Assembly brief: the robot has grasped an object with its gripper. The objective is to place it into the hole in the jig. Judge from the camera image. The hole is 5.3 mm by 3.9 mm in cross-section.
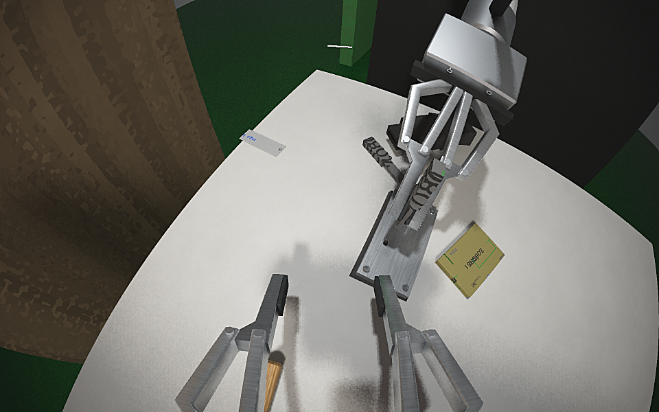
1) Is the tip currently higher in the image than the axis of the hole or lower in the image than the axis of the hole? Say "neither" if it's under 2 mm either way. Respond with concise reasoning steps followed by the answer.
Tip at (397, 226), hole at (385, 242)
Gap along the axis ≈ 23.6 mm
Pushed straight in, it lands at (387, 238)
Its miss has a component of 4.4 px toward the top of the picture
Scale that way ≈ 1.14 px/mm
Offset = 4.4 / 1.14 = 3.9 mm
Answer: Higher
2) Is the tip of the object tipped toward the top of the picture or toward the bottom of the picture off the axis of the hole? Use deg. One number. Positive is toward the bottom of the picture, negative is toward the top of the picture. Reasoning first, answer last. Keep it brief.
Tip at (397, 226)
50 mm back along its center line: (426, 185)
If it were straight, that would be at (424, 191)
The difference has a component of 7.2 px toward the top of the picture
At about 1.43 px/mm, that's 7.2 / 1.43 = 5.0 mm
Its rear end leans asin(5.0 / 50) = 6° that way, so its tip points toward the bottom of the picture
Answer: 6
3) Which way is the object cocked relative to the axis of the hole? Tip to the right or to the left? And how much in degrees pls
3° left
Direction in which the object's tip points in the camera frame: [-0.17, 0.56, 0.81]
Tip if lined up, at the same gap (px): (395, 231)
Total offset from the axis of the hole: 4.4 mm
